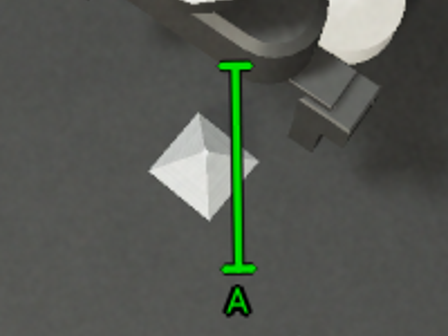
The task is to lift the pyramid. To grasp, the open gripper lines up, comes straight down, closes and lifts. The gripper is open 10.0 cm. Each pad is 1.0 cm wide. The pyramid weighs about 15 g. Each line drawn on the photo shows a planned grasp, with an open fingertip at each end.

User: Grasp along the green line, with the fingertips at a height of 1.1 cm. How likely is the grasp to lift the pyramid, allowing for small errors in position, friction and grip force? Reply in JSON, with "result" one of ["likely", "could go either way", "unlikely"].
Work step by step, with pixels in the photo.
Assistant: Open fingertips: (235, 65) and (238, 268)
Way in: clear.
The fingers overlap it by 0.9 cm from their tips.
They meet a corner or a slope.
That's too steep for friction to hold.
Answer: {"result": "unlikely"}
